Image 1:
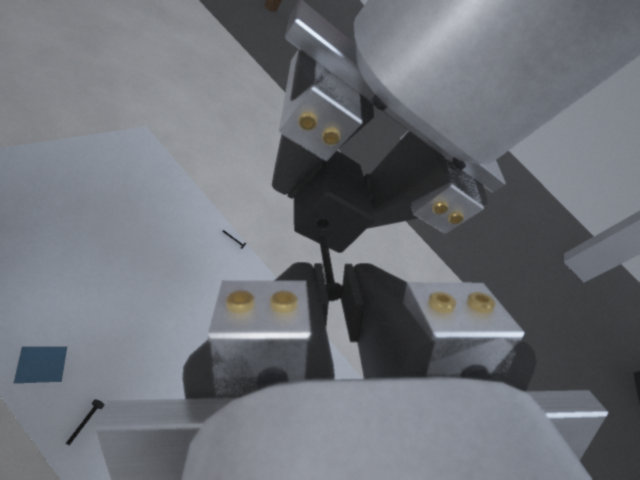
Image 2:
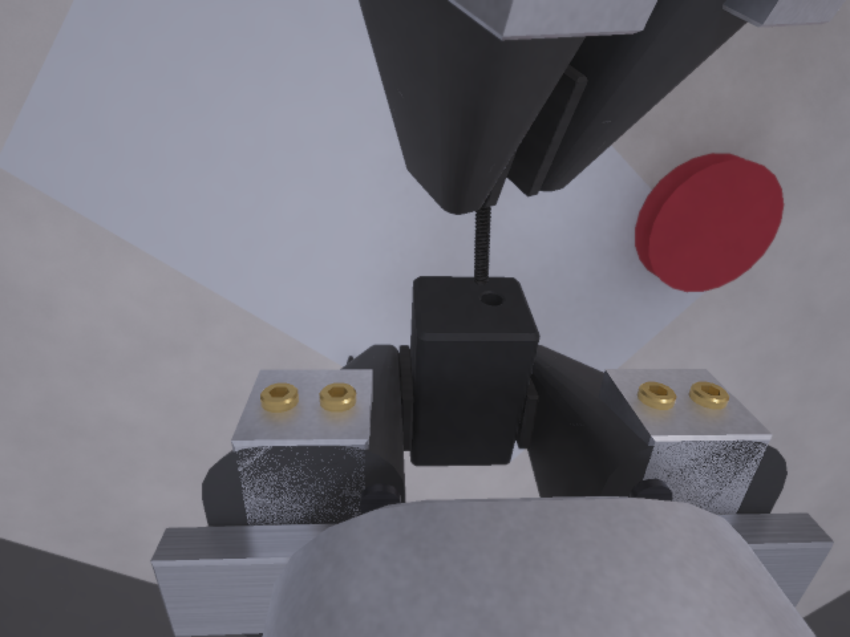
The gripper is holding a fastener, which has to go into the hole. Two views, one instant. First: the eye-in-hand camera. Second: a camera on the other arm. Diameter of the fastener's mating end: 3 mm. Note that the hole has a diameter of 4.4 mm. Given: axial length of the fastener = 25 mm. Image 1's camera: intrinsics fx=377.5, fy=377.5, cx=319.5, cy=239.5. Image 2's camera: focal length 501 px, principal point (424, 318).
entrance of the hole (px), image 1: (322, 224)
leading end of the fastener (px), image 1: (322, 236)
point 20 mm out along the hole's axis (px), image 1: (327, 266)
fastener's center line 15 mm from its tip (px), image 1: (328, 268)
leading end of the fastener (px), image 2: (481, 281)
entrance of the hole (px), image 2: (492, 298)
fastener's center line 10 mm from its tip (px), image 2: (482, 235)
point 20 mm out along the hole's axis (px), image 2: (507, 201)
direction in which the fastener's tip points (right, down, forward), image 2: [0.04, 0.82, 0.58]
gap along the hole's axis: 1.9 mm
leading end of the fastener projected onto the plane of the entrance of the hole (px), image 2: (480, 289)
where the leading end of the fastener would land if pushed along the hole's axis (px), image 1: (322, 232)
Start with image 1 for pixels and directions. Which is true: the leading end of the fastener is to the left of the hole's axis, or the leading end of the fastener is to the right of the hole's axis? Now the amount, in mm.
0.5 mm left
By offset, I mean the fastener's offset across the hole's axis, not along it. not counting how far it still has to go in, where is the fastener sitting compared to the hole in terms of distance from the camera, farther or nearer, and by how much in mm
farther, 3.6 mm
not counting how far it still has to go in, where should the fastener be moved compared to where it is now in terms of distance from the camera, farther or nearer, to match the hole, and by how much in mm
nearer, 3.6 mm
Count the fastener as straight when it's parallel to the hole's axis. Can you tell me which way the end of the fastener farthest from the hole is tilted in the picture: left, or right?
Right
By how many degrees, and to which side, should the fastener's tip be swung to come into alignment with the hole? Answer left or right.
3 degrees, right
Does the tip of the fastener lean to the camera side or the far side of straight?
It leans to the camera side, by 4°.
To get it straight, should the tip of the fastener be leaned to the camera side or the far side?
Lean it 4° to the far side.
